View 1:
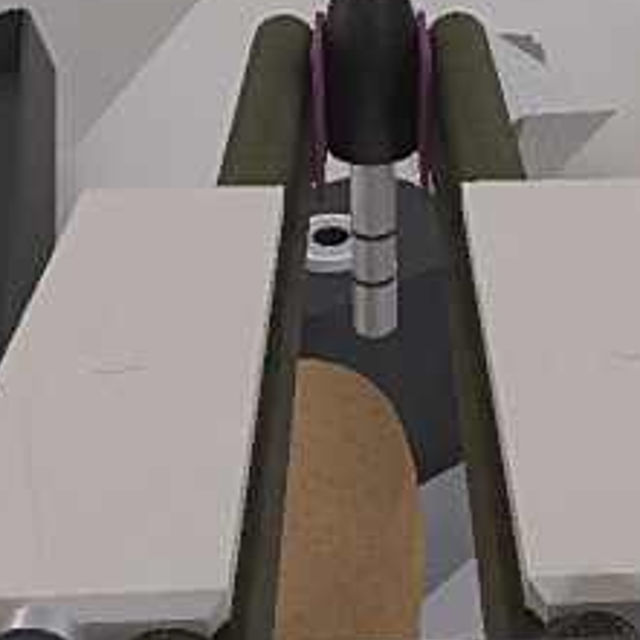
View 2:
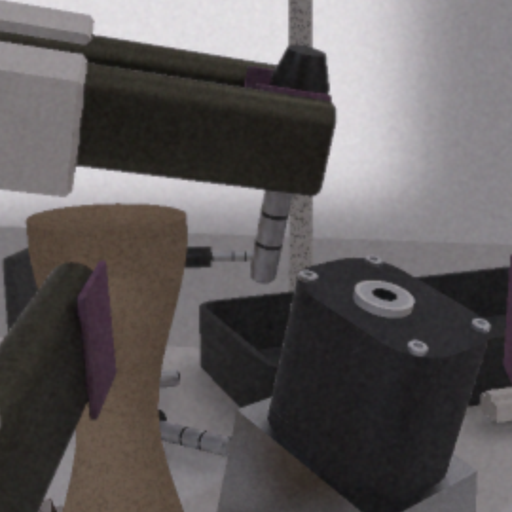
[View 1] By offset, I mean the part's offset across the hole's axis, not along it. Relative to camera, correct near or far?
Far
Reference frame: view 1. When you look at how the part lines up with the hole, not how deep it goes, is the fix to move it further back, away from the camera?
Yes
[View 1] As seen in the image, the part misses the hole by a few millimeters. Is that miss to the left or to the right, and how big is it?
To the right, 7 mm
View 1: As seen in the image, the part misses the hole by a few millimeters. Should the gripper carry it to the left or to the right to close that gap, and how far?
To the left, 7 mm
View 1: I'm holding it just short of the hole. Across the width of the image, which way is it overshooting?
To the right.
